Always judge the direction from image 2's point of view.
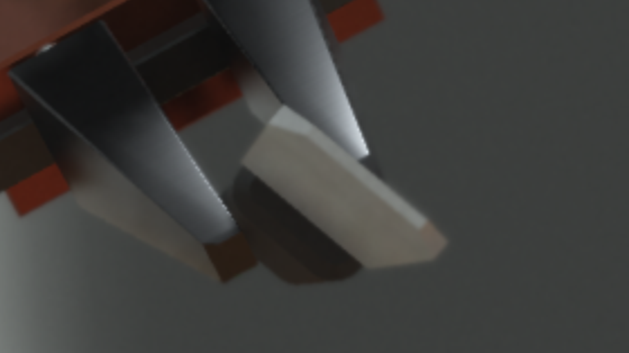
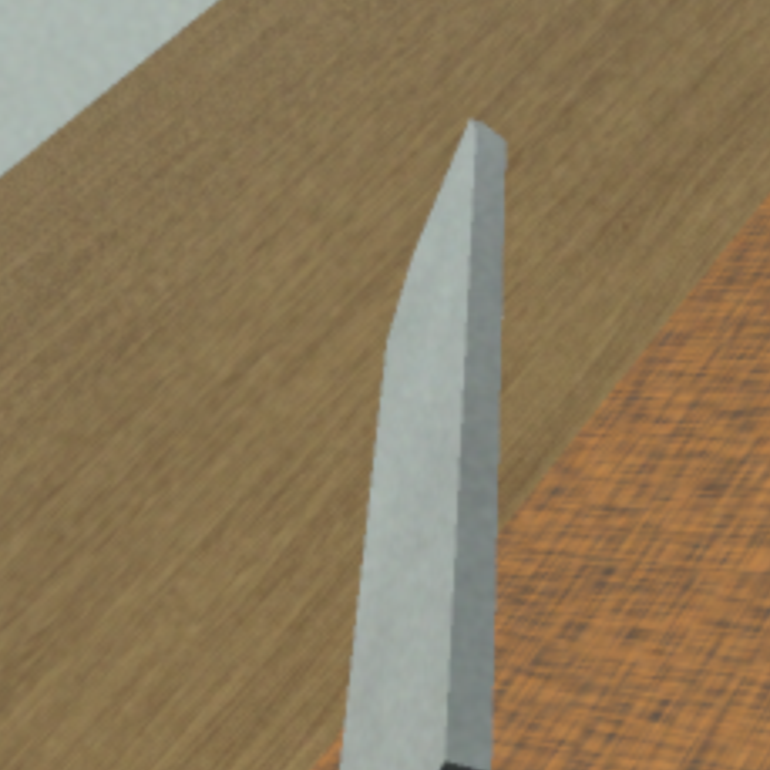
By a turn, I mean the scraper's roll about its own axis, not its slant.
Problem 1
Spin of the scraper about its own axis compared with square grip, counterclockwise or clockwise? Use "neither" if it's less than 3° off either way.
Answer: Clockwise
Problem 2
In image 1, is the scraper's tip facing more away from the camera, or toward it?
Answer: Toward
